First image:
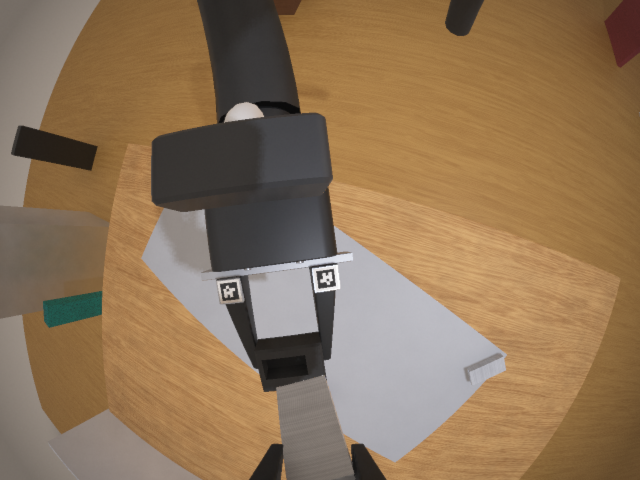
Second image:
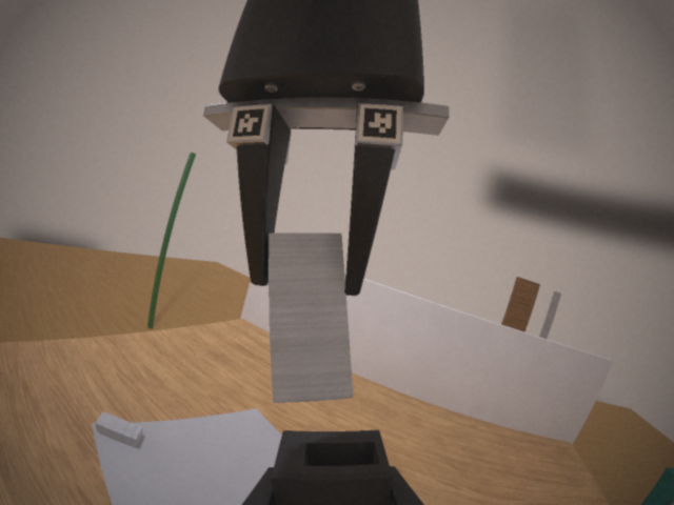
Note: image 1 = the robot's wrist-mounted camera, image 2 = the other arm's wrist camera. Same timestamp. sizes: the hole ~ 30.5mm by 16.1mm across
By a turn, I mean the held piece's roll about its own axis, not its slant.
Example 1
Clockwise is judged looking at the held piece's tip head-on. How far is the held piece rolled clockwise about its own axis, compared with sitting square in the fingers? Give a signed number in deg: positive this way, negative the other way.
14
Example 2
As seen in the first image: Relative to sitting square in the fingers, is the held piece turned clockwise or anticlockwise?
Anticlockwise
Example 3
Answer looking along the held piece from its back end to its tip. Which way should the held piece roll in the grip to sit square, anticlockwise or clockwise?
Clockwise
